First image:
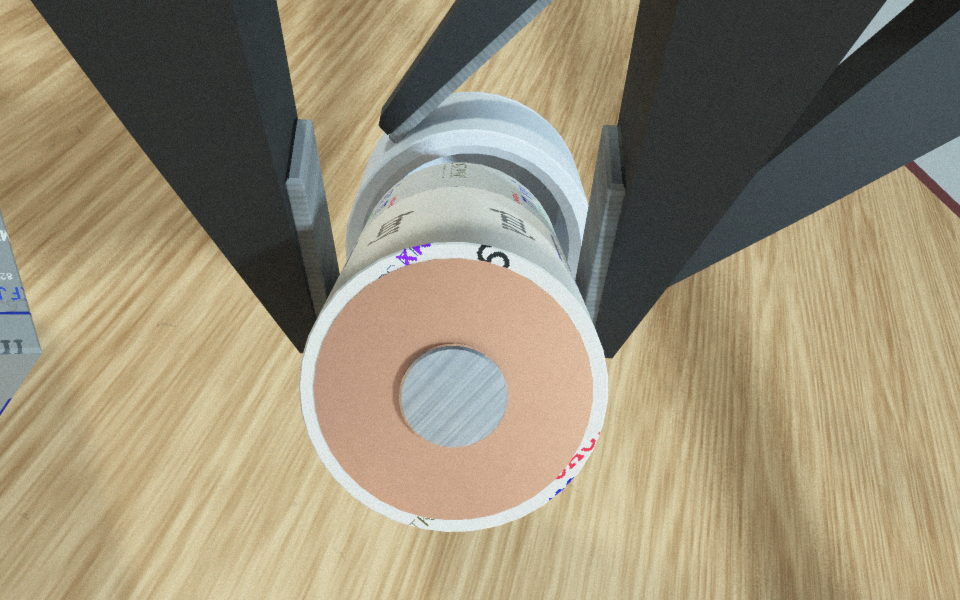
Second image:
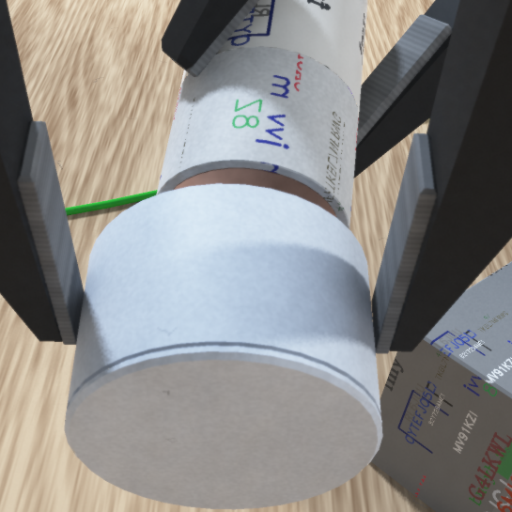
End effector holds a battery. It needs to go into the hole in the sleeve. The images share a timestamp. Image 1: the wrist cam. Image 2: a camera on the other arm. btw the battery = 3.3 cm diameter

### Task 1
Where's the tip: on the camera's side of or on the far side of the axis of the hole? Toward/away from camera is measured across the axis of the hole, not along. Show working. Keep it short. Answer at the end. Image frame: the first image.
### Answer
The first image: tip at (459, 261), hole at (470, 252)
The second image: tip at (250, 225), hole at (228, 279)
Let g be the gap along the axis, d the offset away from the first image's camera, and s the offset to the right in the first image
s ≈ -1.9 mm
In the first image it looks 1.4 mm out along the axis: 0.37 g + 0.93 d + 0.01 s = 1.4
In the second image it looks 9.2 mm out along the axis: 0.78 g - 0.43 d + 0.45 s = 9.2
Solving: g = 11.3 mm, d = -3.0 mm
Answer: Camera's side
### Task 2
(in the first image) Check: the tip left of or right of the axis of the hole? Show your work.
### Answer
Tip at (459, 261), hole at (470, 252)
Gap along the axis ≈ 11.2 mm
Pushed straight in, it lands at (460, 237)
Its miss has a component of 10.9 px left
Scale that way ≈ 5.64 px/mm
Offset = 10.9 / 5.64 = 1.9 mm
Answer: Left
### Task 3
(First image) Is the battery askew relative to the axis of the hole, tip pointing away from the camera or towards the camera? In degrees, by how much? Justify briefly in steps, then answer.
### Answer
If it were straight, the battery would be seen about 22° from end-on
It's seen about 13° from end-on
Its rear end leans 22 - 13 = 9° towards the camera, so its tip points away from the camera
Answer: Away, 9°
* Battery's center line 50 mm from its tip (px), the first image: (455, 360)
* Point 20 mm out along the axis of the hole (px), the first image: (469, 299)
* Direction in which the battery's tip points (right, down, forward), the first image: [-0.01, -0.27, 0.96]
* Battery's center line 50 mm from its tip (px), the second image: (281, 19)
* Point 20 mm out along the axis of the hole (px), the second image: (231, 189)
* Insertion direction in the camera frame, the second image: [-0.01, 0.79, -0.62]
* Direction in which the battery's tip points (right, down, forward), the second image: [-0.12, 0.84, -0.53]
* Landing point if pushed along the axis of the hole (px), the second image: (250, 277)
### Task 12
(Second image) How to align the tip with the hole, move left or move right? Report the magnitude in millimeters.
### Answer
Left, 3.5 mm
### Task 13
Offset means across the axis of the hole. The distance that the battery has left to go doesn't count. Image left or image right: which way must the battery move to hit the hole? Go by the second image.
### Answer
Image left
